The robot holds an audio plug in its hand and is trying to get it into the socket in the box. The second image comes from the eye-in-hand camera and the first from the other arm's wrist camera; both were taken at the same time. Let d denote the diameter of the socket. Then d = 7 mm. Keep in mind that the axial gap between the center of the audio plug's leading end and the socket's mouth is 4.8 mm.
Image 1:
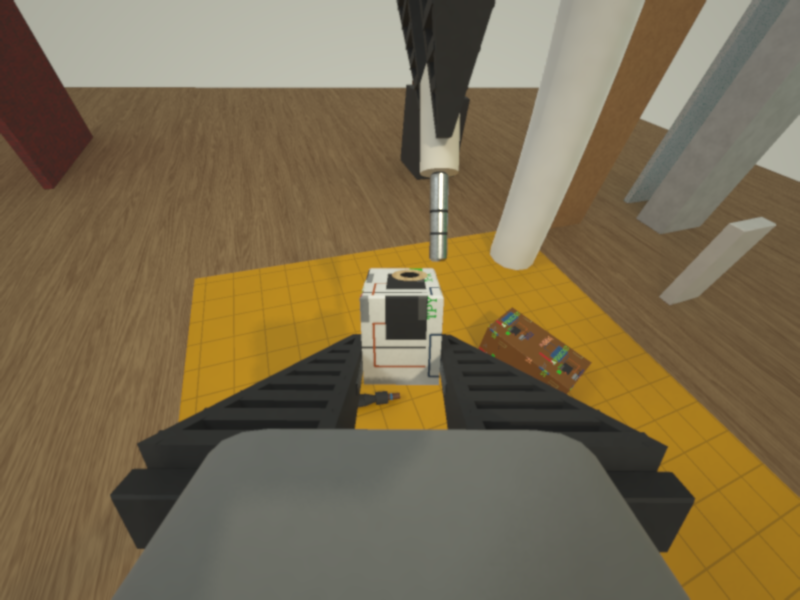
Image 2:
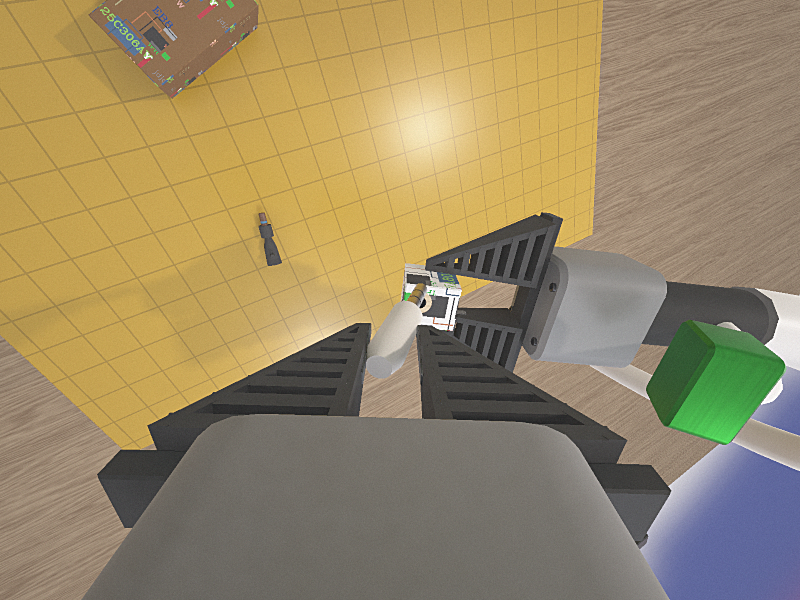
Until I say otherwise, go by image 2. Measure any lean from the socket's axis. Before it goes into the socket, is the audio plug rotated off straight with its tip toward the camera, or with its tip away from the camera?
It's rotated with its tip away from the camera.
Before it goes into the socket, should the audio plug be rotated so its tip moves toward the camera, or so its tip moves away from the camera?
It should be rotated so its tip moves toward the camera.
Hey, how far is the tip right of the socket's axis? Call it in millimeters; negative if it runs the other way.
2
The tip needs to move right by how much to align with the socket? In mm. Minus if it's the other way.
-2
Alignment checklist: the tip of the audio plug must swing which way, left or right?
left
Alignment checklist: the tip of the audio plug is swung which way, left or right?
right
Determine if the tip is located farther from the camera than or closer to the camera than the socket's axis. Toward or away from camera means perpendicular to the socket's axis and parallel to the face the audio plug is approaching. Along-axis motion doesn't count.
Closer
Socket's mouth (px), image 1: (409, 274)
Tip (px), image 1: (438, 261)
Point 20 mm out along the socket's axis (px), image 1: (410, 217)
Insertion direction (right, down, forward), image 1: [0.00, 0.93, 0.37]
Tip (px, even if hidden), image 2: (421, 288)
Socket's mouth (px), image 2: (419, 302)
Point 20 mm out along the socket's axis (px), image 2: (421, 321)
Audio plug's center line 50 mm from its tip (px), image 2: (393, 340)
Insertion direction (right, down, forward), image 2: [0.01, -0.42, 0.91]
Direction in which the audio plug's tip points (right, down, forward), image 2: [0.26, -0.38, 0.89]
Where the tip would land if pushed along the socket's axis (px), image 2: (420, 284)
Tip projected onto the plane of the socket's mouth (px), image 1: (437, 274)
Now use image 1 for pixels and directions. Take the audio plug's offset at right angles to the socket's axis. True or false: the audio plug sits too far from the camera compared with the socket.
True
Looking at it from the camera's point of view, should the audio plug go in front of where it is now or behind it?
front
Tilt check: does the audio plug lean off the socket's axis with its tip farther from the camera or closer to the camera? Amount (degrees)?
Closer, 14.5 deg
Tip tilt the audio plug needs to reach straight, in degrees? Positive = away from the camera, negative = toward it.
+14.5°
